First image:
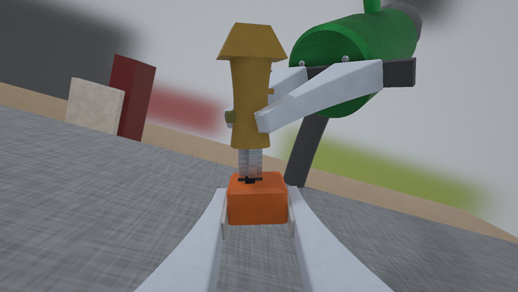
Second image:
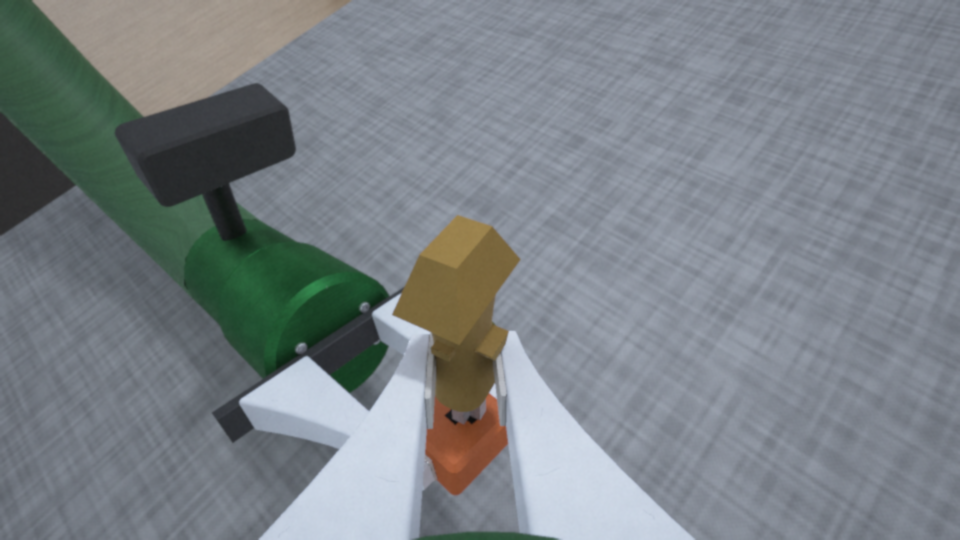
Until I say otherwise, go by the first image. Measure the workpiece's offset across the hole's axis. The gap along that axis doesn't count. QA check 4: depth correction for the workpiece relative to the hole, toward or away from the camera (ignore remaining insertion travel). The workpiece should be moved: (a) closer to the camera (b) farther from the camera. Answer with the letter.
a
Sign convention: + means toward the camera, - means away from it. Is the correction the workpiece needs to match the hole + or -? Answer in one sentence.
The correction is +.
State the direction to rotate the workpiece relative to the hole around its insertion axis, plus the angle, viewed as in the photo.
clockwise, 14°
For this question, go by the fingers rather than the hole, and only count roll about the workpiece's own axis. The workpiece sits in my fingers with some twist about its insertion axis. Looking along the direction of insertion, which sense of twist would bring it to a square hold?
Counterclockwise
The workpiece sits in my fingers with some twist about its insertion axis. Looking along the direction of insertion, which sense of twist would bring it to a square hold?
Counterclockwise
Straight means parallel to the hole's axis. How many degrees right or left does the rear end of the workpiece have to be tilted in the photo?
2° left.
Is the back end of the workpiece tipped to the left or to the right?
right
